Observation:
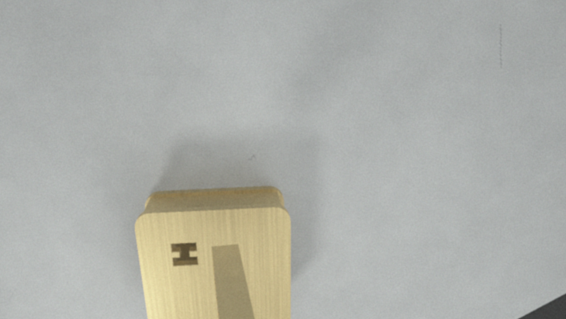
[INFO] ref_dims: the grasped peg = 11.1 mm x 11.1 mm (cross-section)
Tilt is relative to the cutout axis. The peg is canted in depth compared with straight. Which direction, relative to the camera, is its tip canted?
Toward the camera
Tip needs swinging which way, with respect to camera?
Away from the camera.
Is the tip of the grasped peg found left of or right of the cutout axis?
right
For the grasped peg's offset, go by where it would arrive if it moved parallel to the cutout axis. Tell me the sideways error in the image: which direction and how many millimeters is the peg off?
Right, 18.2 mm
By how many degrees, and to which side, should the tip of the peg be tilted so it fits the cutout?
5° to the right
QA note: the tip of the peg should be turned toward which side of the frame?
Right
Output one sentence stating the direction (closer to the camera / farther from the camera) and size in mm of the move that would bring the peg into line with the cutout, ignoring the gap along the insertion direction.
Move it 14.8 mm farther from the camera.
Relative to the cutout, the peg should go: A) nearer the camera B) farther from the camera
B
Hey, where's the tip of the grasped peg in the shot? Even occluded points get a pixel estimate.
(225, 256)
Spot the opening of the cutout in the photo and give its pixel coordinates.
(184, 254)
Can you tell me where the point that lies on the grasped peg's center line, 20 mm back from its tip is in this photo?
(229, 282)
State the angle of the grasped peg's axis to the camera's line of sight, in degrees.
30
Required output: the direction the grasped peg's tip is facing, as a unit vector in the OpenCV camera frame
[-0.12, -0.42, 0.90]
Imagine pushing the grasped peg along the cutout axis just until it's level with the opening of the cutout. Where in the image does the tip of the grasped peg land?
(225, 230)
